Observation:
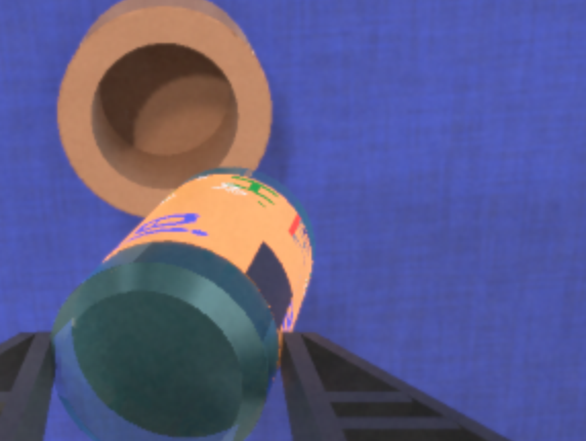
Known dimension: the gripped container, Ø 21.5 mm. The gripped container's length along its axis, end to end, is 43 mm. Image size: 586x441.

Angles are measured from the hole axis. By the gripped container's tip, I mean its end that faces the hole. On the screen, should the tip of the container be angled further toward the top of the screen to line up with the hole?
Yes
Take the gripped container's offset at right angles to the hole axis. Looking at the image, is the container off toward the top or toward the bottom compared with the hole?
It's off toward the bottom of the image.
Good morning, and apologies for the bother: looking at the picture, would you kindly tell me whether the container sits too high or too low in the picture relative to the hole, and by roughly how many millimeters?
Too low, by 10 mm
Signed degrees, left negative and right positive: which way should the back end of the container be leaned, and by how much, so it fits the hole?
+15°
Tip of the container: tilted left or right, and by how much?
Right by 15°
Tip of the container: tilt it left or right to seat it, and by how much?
Left by 15°
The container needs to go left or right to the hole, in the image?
Left
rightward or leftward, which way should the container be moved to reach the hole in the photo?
leftward
